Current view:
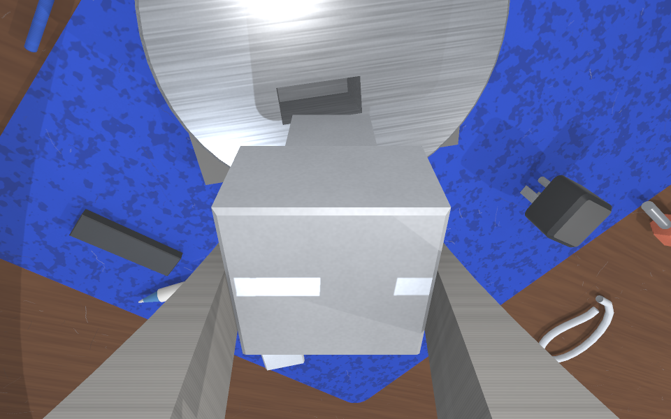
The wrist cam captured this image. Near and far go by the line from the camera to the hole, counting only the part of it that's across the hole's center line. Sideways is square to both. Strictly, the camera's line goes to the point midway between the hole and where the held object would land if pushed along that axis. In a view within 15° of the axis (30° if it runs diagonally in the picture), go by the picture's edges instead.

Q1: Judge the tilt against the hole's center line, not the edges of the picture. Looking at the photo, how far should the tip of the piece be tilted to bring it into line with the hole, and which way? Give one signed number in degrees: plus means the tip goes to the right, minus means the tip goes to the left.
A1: -9°
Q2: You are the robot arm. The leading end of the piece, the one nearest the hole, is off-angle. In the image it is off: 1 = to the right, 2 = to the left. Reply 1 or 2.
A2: 1
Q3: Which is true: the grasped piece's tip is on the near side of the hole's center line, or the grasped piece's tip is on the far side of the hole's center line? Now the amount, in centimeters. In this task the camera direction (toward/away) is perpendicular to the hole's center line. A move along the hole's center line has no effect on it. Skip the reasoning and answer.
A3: Far side, 0.96 cm
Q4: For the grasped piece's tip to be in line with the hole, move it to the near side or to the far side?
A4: Near side
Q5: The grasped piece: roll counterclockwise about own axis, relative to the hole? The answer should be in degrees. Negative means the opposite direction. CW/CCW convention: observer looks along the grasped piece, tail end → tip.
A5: -6
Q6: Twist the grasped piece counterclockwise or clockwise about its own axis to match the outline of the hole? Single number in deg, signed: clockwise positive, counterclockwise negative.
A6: -6
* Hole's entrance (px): [320, 100]
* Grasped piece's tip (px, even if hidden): [331, 128]
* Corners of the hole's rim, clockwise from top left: [276, 87], [360, 75], [362, 113], [282, 125]
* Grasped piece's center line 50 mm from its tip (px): [331, 197]
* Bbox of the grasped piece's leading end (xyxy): [296, 116, 366, 139]
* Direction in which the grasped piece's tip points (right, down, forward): [0.00, -0.56, 0.83]
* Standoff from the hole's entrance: 0.58 cm
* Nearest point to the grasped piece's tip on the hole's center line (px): [322, 105]
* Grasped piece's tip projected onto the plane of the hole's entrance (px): [328, 122]
